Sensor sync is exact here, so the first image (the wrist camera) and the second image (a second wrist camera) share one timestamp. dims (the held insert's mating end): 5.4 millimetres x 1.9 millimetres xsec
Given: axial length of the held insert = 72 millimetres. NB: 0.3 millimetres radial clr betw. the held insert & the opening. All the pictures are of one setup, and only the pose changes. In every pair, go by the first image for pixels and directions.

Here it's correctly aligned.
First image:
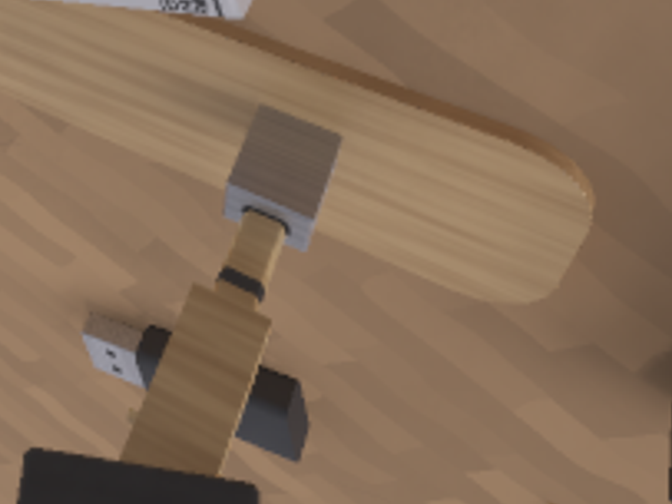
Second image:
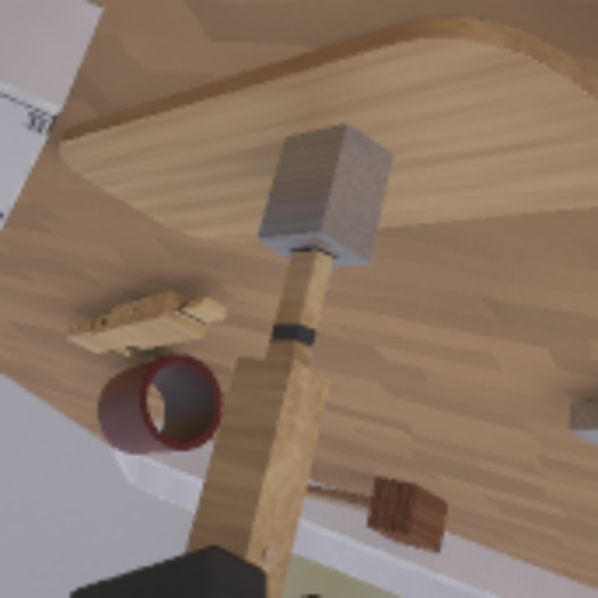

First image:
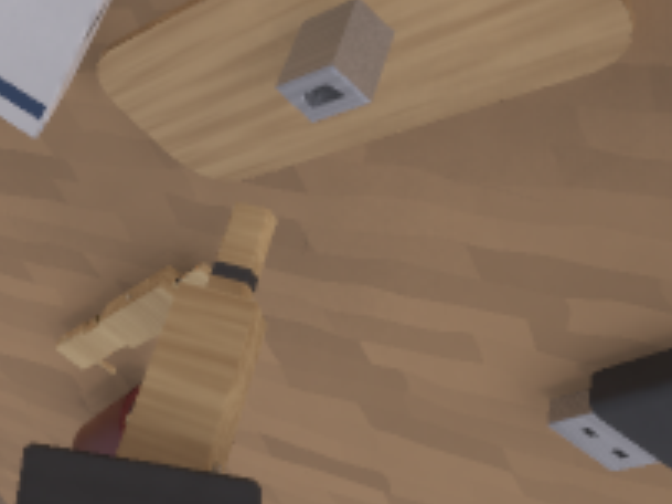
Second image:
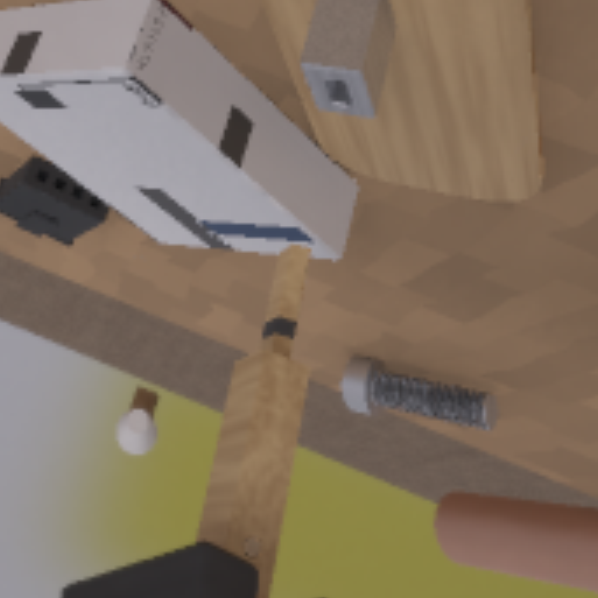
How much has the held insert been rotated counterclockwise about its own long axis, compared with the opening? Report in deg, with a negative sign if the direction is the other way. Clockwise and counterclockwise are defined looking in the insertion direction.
-34
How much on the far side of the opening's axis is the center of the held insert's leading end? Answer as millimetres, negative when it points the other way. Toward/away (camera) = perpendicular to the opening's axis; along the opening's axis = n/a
1.8
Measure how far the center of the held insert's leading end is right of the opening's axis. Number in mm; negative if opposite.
-2.5
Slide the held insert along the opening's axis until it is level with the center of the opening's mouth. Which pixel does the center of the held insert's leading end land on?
(299, 96)

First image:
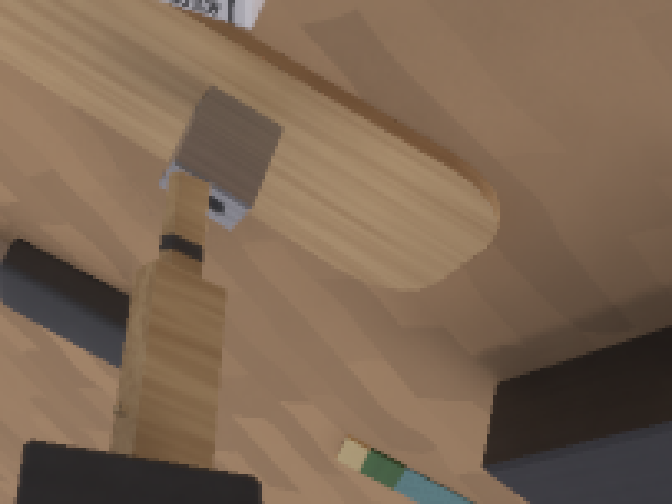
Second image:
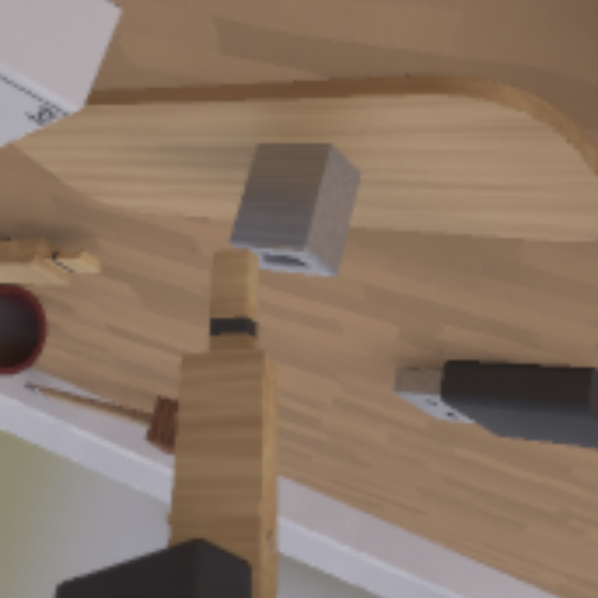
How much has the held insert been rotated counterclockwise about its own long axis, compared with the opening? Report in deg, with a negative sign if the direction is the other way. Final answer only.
-15
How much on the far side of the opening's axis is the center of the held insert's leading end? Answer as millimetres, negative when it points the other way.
-5.5
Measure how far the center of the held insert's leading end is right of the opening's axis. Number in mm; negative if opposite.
-2.0
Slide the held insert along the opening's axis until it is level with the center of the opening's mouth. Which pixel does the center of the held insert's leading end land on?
(197, 167)

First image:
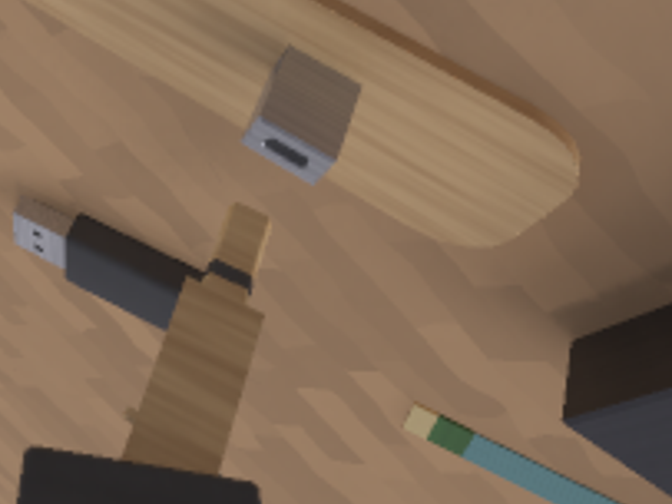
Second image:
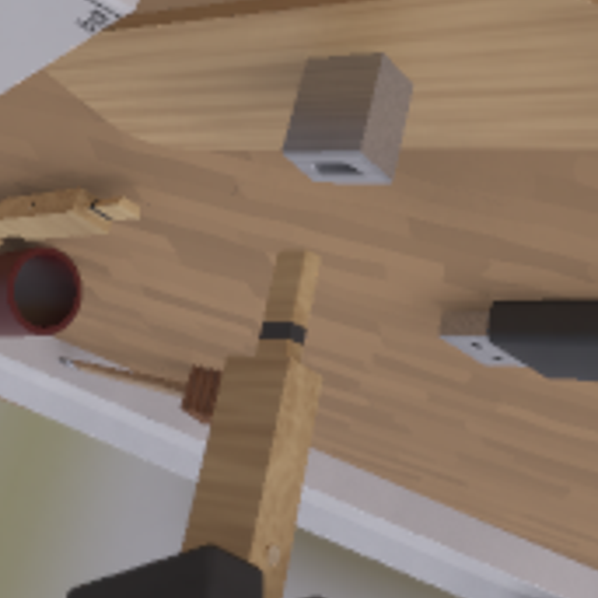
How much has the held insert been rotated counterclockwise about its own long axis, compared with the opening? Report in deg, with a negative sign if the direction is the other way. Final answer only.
9
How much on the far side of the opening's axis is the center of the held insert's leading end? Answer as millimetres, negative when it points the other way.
-1.2
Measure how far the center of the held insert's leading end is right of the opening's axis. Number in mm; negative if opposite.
-1.3
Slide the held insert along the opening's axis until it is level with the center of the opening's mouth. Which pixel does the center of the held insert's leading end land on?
(278, 143)

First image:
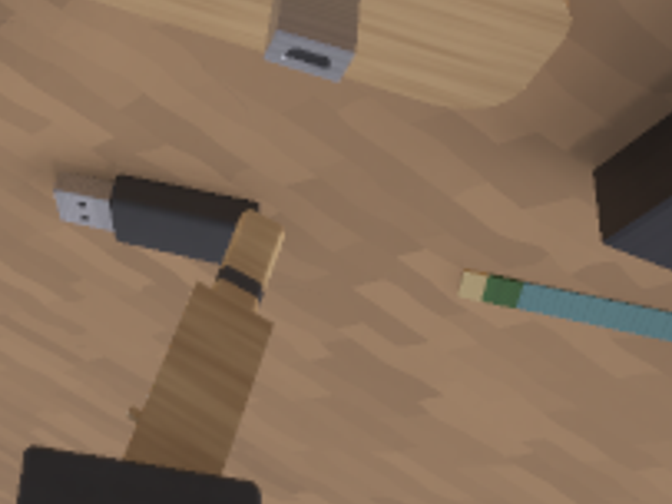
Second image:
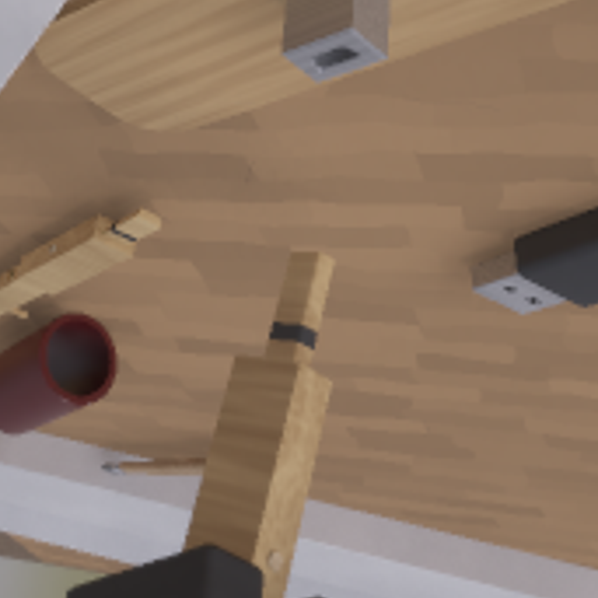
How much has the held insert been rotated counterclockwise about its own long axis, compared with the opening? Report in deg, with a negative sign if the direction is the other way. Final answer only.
1
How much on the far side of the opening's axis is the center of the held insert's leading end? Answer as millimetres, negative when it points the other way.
0.7
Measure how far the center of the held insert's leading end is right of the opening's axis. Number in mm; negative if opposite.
-2.7
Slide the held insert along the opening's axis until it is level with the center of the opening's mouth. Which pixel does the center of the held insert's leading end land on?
(287, 57)

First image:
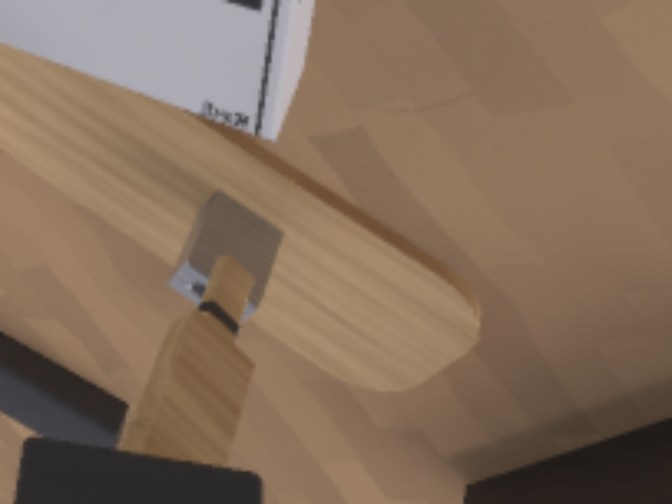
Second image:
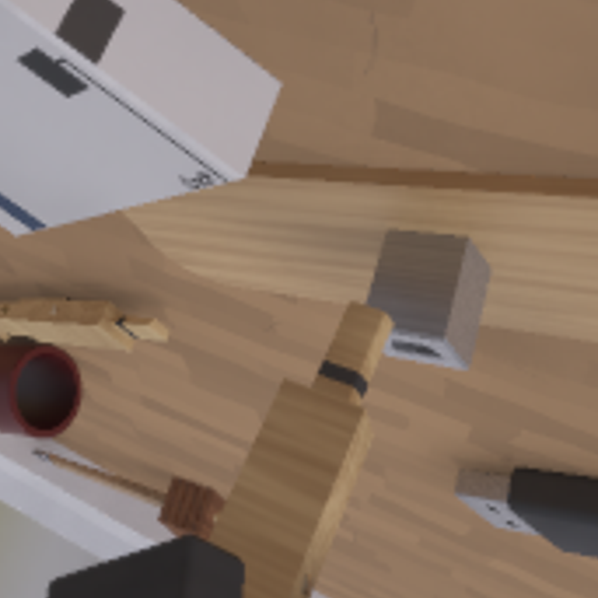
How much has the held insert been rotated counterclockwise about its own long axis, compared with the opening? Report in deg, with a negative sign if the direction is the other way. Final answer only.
-13
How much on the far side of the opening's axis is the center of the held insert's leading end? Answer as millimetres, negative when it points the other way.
-9.8
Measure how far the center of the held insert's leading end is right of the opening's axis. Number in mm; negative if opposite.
1.8
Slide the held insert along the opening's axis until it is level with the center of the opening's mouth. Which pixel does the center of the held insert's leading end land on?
(239, 263)
